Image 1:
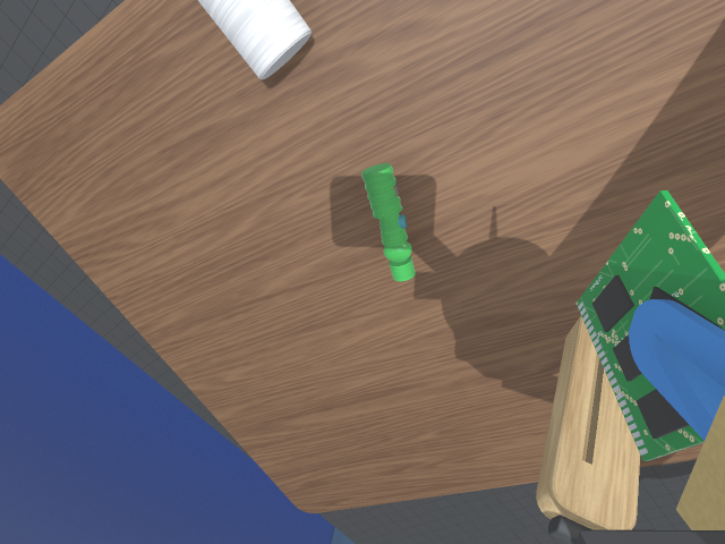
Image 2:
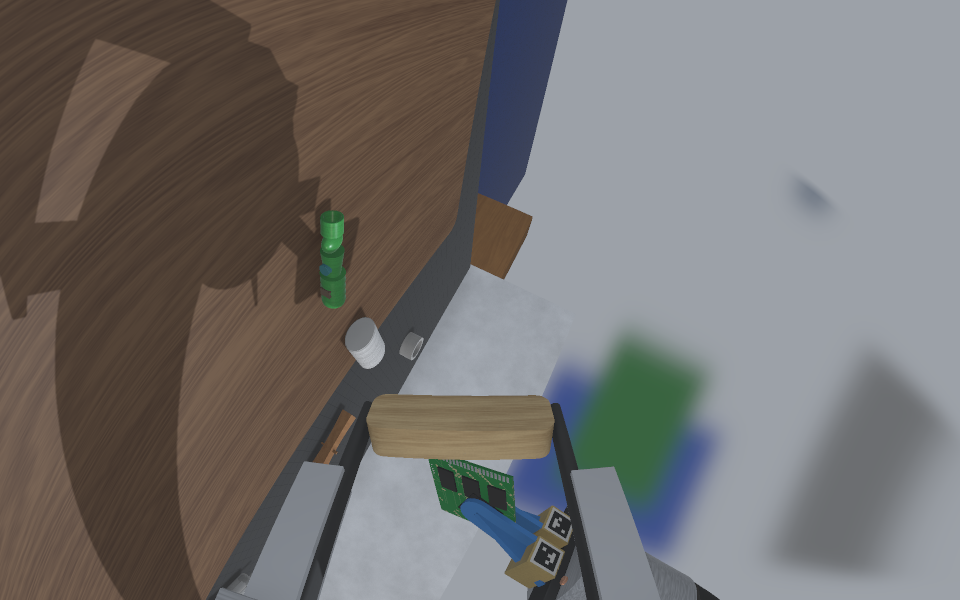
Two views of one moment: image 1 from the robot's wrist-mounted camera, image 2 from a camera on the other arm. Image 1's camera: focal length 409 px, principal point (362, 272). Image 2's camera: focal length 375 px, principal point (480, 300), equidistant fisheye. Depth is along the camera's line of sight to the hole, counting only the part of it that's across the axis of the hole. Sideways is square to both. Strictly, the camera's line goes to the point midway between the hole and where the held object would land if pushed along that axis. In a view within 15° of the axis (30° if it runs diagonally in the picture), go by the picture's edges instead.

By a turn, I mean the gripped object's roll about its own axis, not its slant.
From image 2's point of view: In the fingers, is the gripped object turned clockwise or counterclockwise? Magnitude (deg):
clockwise, 5 deg
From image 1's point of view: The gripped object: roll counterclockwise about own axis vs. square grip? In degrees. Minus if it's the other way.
5
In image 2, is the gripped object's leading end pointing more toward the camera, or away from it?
toward
